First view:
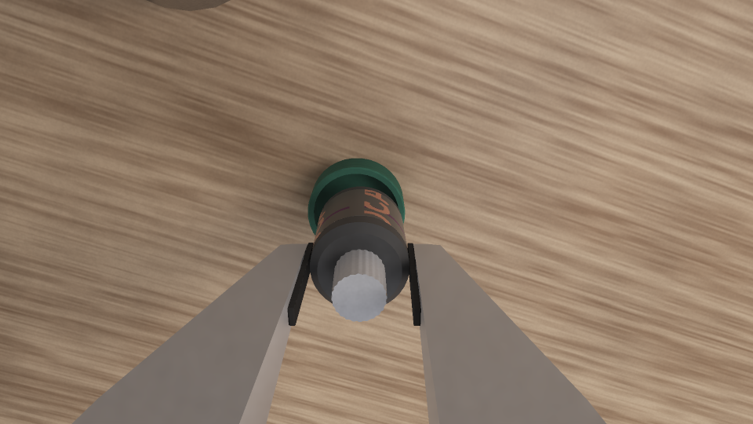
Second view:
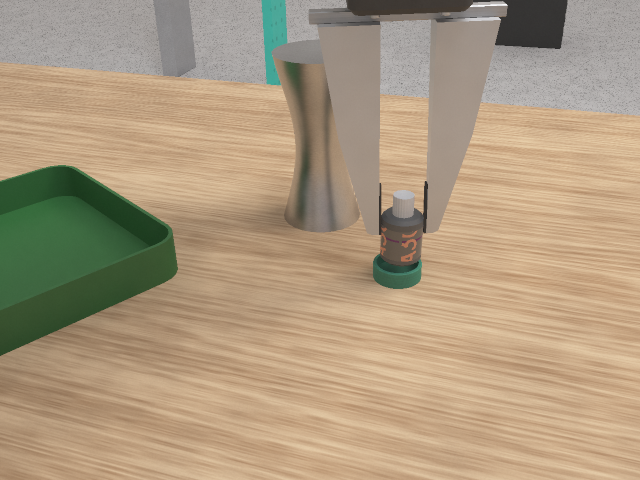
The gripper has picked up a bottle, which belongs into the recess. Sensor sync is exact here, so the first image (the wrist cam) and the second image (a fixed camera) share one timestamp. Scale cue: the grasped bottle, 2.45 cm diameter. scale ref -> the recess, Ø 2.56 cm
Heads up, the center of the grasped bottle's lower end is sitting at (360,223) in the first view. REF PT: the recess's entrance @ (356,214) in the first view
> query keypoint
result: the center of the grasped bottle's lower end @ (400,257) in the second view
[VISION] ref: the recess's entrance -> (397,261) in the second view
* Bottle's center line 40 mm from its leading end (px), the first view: (359,294)
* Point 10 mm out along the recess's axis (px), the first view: (355,227)
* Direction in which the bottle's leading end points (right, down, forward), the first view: [-0.03, -0.38, 0.93]
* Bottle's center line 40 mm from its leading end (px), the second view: (403,197)
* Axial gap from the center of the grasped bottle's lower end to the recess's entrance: 0.39 cm
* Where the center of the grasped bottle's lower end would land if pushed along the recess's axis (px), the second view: (400,262)
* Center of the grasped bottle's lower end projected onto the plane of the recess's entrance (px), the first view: (361,218)

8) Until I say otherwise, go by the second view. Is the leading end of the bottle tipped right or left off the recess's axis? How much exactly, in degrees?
Left, 1.0°

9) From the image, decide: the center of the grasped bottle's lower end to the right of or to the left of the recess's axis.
Right

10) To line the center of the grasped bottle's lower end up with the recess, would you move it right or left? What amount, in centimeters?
Left, 0.16 cm

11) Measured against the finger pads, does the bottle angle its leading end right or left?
Left

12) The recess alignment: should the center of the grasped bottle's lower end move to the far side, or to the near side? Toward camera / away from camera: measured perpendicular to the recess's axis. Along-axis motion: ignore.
Far side

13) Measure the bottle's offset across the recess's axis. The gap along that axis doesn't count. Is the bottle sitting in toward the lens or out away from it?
in

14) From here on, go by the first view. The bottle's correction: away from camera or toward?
Toward the camera.
